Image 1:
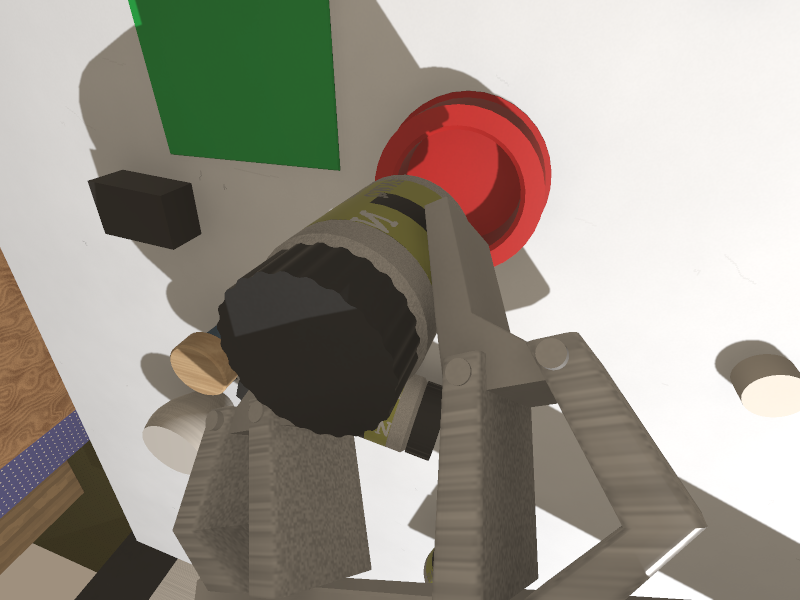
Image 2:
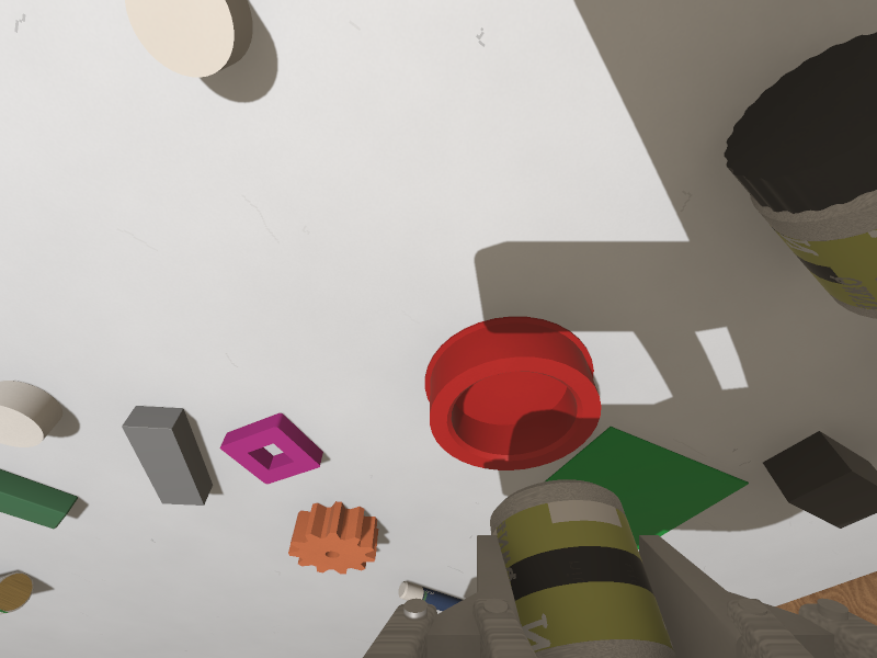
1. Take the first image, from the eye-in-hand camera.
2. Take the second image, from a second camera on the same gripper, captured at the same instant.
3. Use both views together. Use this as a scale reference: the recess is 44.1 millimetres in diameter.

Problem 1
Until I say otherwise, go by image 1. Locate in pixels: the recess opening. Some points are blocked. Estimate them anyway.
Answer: (454, 197)
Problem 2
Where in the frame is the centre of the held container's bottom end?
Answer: (409, 239)
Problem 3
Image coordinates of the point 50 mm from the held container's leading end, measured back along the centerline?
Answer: (327, 334)
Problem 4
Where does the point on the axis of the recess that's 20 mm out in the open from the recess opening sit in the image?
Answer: (443, 218)
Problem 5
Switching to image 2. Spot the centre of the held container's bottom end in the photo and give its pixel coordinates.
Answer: (553, 510)
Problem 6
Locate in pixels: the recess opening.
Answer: (514, 420)
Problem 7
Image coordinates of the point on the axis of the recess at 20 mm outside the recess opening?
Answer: (522, 469)
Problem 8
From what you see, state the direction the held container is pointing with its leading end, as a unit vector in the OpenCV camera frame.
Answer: [-0.04, -0.65, 0.76]
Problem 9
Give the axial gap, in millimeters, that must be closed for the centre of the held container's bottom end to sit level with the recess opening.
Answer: 33.3 mm
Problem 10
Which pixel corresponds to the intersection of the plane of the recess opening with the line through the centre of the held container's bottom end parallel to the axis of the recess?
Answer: (534, 422)
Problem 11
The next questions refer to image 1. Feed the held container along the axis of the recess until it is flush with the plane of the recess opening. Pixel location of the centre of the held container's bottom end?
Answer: (434, 202)
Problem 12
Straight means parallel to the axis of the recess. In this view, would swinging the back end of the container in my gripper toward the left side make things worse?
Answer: Yes
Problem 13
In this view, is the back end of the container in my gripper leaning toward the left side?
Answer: Yes
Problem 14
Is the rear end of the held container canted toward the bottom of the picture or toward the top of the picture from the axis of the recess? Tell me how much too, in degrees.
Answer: Up, 1°
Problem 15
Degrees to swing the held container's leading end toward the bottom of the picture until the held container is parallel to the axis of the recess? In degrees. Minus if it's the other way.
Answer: -1
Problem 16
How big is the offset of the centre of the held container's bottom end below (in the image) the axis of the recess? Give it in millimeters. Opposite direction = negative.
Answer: 2.3
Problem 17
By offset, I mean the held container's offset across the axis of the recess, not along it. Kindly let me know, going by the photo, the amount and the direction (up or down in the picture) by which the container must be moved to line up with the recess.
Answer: Up, 2.3 mm
